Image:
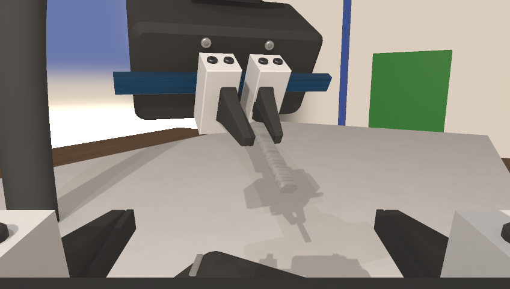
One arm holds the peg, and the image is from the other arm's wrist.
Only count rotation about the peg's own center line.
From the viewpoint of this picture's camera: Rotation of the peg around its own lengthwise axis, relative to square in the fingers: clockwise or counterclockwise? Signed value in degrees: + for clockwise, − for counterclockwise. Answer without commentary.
+12
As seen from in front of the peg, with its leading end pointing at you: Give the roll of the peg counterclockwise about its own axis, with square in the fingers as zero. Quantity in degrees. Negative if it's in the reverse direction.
-12
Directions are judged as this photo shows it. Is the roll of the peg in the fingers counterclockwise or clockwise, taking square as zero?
Clockwise
